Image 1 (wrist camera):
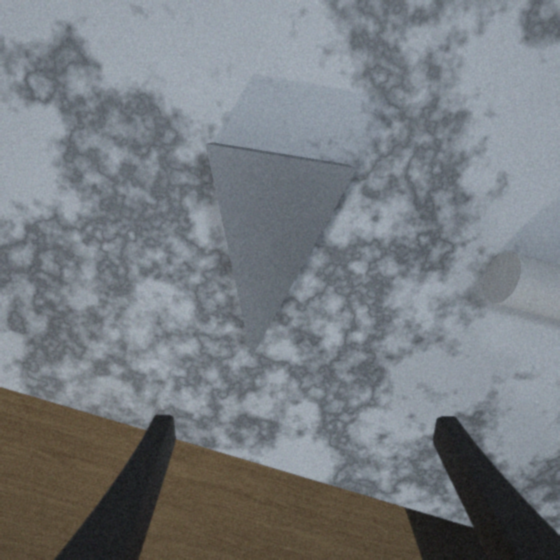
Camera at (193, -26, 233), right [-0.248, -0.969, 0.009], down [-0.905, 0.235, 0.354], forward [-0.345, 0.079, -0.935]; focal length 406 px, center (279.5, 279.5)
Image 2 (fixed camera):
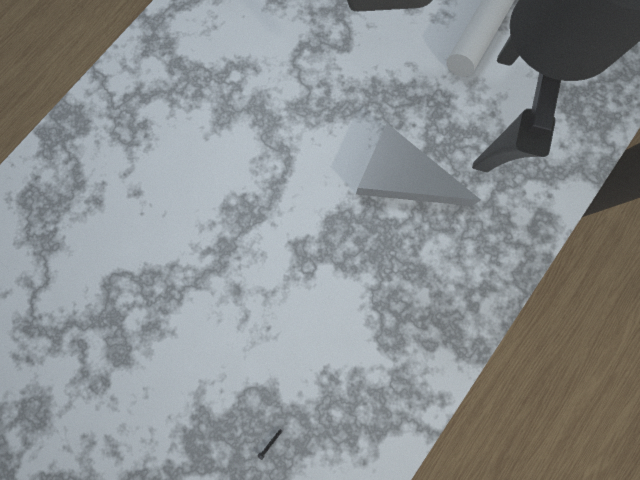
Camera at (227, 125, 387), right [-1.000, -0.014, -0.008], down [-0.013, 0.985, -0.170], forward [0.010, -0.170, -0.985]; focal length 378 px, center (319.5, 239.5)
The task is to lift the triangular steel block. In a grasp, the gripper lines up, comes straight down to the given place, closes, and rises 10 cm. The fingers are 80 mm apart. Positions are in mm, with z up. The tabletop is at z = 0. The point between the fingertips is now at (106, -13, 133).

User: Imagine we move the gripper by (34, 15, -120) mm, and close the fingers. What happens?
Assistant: It's held firmly, and lifts cleanly.

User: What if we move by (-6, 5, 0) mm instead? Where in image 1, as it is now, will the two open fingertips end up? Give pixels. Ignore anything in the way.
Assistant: (165, 446) and (420, 448)

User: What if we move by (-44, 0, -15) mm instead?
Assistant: (223, 489) and (433, 490)

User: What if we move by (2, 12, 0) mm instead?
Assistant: (133, 430) and (393, 431)

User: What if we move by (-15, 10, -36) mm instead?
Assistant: (184, 400) and (381, 402)
